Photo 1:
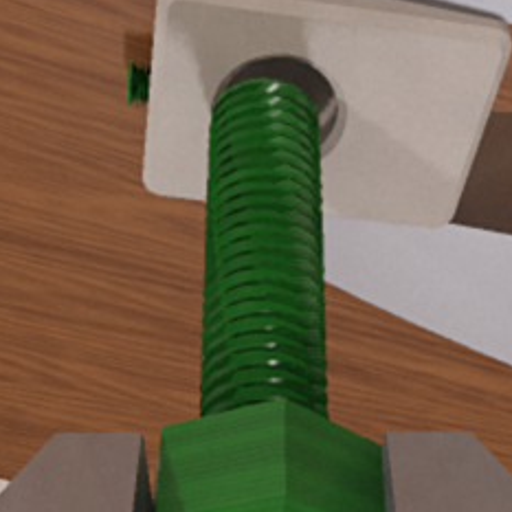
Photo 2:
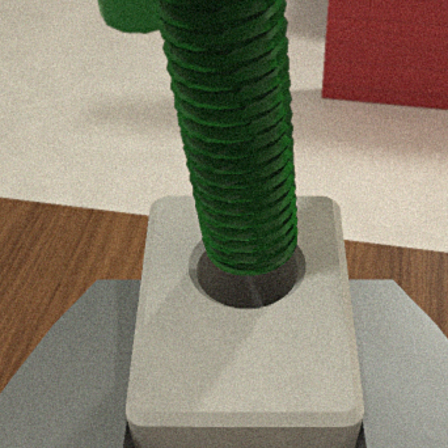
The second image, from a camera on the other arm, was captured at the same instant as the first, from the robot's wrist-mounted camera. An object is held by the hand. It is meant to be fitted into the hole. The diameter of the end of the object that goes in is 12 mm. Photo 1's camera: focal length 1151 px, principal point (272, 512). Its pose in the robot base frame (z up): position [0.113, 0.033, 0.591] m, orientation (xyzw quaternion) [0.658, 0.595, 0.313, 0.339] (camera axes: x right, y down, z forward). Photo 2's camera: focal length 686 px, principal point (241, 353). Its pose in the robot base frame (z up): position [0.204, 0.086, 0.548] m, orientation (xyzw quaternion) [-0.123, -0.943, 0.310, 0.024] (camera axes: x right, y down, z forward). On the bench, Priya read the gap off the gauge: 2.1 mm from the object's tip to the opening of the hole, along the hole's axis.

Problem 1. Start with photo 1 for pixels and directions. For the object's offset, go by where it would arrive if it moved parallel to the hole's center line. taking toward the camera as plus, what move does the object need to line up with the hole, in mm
-0.8 mm
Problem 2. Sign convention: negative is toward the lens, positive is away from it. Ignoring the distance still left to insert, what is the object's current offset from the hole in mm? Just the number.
-0.8
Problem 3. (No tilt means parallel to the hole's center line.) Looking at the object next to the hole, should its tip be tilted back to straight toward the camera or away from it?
Its tip should be tilted back away from the camera.
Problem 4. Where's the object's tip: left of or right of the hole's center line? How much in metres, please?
0.0016 m left
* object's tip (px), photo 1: (264, 121)
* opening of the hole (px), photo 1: (279, 116)
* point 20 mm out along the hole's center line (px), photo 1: (281, 237)
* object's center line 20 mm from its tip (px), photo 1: (264, 260)
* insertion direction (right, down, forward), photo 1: [-0.01, -0.80, 0.60]
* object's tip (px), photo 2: (251, 243)
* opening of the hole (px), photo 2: (247, 264)
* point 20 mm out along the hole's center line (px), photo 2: (247, 128)
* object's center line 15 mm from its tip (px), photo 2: (238, 143)
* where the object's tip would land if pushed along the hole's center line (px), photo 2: (251, 254)
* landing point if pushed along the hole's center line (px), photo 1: (264, 109)
